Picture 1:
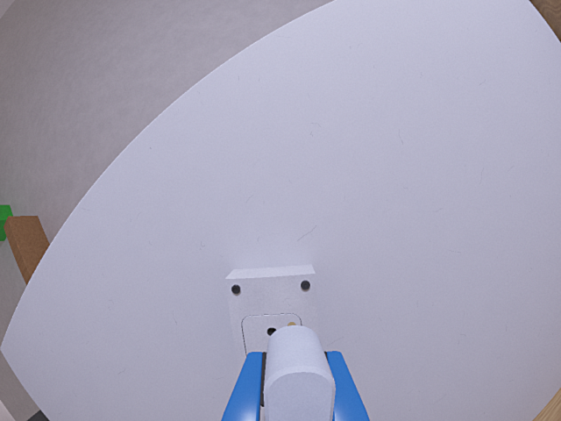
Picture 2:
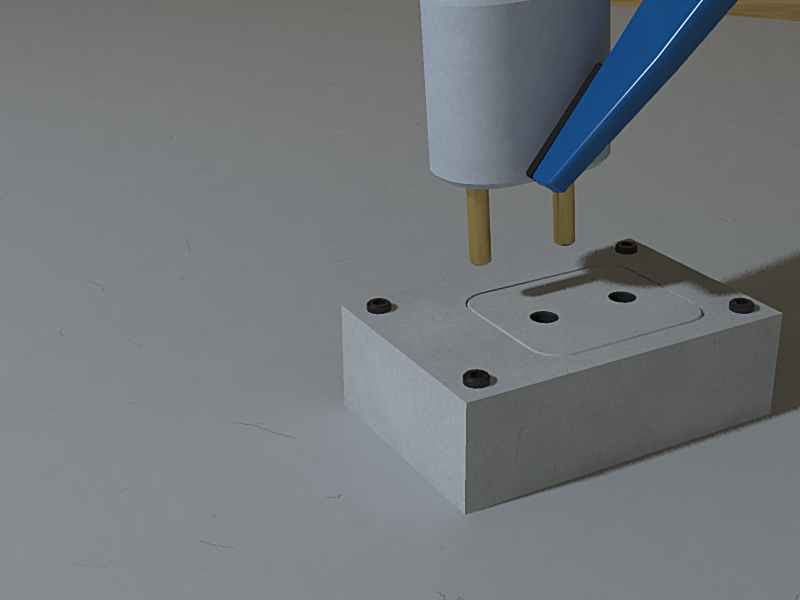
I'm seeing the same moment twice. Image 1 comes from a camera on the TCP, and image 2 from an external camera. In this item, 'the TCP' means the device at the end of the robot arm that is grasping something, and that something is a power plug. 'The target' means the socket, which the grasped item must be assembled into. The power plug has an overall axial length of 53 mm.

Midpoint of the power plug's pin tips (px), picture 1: (291, 342)
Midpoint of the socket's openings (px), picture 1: (273, 346)
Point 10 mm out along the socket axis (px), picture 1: (272, 356)
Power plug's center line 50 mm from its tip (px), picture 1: (299, 405)
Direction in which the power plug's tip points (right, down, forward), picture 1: [-0.04, 0.03, 1.00]
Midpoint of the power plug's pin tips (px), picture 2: (523, 252)
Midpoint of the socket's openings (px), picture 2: (583, 306)
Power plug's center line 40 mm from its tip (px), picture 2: (517, 51)
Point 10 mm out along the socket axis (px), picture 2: (586, 259)
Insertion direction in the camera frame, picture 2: [0.01, 0.91, 0.41]
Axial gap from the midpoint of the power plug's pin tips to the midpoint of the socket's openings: 9.5 mm
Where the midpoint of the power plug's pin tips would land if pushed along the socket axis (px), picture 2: (521, 296)
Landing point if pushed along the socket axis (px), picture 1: (291, 333)
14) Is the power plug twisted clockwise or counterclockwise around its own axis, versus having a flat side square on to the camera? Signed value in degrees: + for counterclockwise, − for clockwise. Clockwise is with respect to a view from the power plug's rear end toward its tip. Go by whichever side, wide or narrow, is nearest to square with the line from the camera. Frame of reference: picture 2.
29
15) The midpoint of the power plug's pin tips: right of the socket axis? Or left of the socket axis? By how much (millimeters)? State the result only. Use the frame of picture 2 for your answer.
Left, 12.4 mm
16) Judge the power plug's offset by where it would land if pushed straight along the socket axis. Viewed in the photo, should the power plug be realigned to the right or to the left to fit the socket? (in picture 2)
Right
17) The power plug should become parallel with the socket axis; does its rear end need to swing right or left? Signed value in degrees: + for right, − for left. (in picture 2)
3
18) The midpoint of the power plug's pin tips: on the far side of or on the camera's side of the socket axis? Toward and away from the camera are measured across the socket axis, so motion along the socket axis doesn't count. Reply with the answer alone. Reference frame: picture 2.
Far side
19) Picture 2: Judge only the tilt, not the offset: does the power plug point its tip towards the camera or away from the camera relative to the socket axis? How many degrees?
0°
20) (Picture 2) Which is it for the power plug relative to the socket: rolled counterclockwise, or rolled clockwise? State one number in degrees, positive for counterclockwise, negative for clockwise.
-4
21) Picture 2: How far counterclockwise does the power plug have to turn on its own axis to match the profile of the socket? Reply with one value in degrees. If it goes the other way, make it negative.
4
